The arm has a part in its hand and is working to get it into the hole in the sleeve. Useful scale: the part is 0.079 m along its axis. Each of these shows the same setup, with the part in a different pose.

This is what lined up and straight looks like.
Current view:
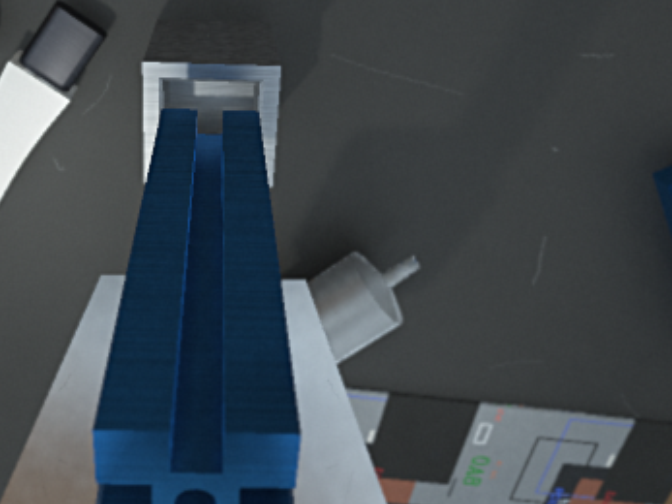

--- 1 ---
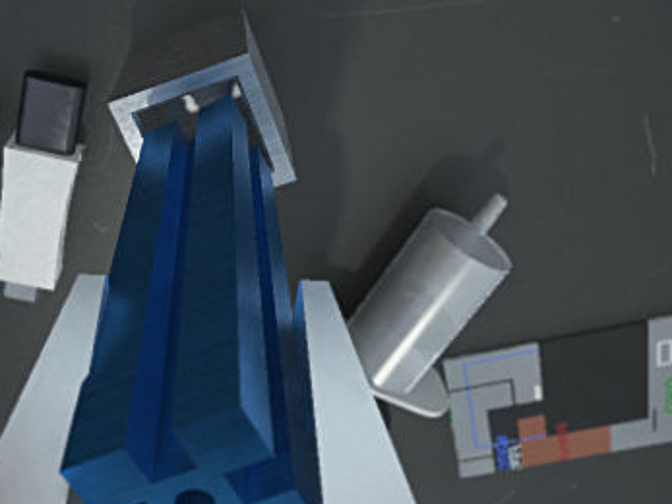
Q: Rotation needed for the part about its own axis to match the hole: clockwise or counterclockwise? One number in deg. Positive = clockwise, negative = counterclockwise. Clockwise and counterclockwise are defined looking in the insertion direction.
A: 6

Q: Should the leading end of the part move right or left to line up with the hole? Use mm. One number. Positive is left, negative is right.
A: 1.0

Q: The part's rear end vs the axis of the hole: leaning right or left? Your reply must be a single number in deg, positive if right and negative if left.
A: 0

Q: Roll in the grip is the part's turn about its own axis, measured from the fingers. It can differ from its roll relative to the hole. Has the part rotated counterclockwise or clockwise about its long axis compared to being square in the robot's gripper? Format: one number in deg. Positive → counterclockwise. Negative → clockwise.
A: 28
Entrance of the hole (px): (204, 142)

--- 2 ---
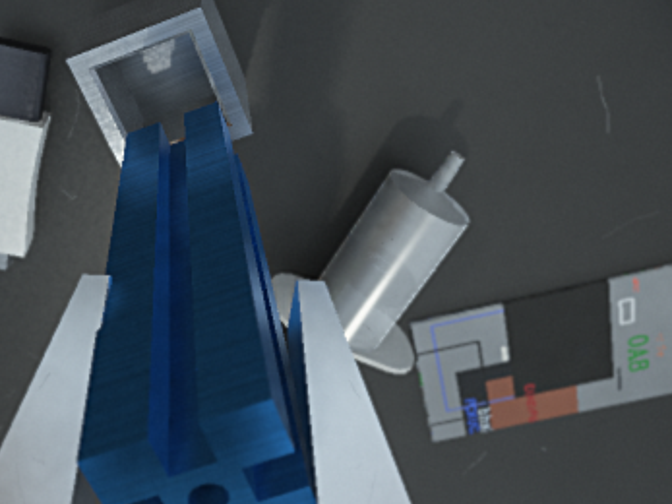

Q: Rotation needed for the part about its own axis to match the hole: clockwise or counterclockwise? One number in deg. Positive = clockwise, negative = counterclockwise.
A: -2

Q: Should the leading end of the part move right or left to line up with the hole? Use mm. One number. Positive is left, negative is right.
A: 7.3

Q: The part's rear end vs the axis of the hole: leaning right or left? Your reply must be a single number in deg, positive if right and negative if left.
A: 3

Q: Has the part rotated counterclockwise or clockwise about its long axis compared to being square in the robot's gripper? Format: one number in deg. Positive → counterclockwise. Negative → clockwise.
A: 21
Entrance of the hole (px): (161, 97)

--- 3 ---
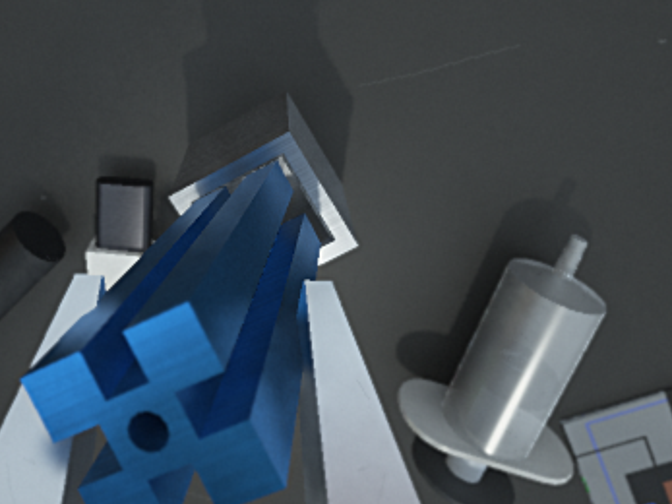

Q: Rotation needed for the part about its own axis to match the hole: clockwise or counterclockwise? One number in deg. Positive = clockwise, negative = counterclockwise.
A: -2

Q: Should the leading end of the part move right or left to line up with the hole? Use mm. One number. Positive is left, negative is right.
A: -1.2

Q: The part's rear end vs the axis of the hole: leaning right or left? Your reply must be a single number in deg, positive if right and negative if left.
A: -7

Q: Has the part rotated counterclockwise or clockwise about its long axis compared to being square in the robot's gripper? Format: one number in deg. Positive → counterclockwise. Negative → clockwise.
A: 30
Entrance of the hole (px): (263, 221)

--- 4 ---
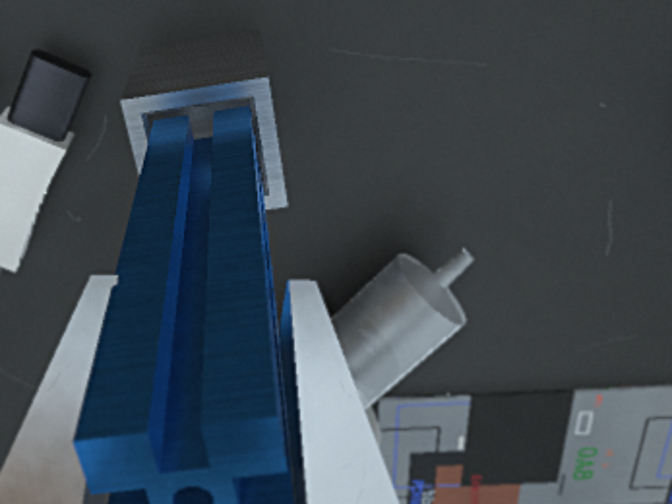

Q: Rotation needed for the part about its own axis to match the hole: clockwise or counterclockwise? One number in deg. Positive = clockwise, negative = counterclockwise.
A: 0

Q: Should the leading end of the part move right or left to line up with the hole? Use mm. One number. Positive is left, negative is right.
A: 0.6

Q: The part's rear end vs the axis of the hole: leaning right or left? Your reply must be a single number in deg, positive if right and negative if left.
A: 0

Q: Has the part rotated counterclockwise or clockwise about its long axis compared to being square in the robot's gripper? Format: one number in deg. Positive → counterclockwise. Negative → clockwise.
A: 11
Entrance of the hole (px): (207, 155)

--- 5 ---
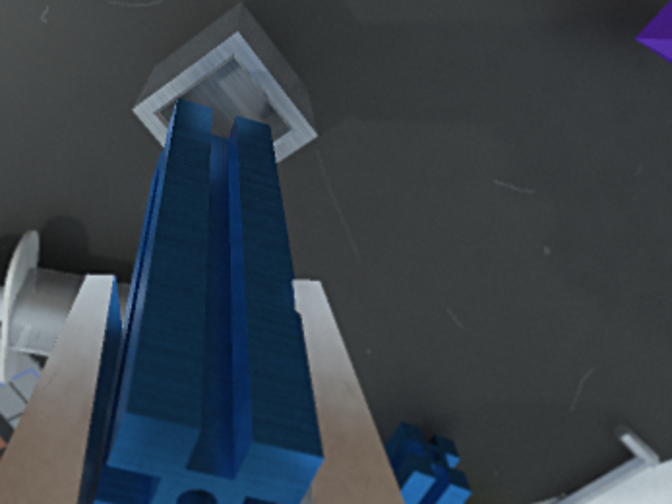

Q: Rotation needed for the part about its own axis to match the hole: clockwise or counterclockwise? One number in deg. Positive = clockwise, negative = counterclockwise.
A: 35

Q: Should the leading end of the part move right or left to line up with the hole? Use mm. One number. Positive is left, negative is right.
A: -2.3

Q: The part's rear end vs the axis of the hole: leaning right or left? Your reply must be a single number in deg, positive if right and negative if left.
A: 3

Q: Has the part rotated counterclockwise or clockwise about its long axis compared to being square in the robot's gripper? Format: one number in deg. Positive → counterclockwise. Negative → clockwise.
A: -16
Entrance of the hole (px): (224, 122)

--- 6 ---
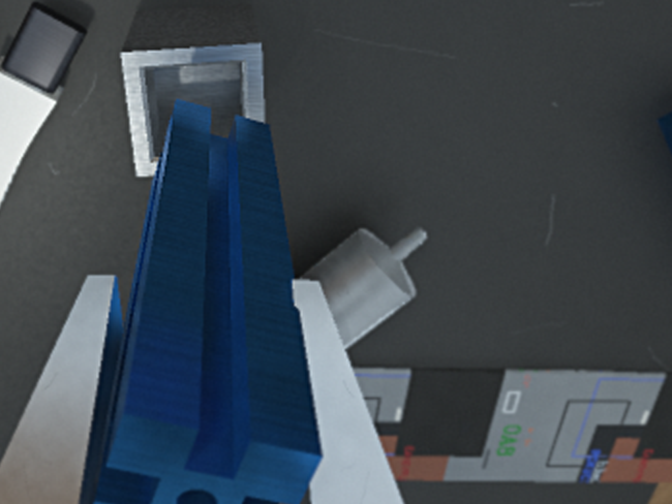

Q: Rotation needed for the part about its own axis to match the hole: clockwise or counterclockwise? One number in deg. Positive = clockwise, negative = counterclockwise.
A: -20

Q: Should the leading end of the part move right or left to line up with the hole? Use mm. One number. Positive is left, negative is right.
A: 2.9

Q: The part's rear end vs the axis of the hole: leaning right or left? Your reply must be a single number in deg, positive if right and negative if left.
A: -1

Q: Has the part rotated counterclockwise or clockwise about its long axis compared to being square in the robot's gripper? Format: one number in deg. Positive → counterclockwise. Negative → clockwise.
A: -15
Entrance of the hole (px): (196, 112)
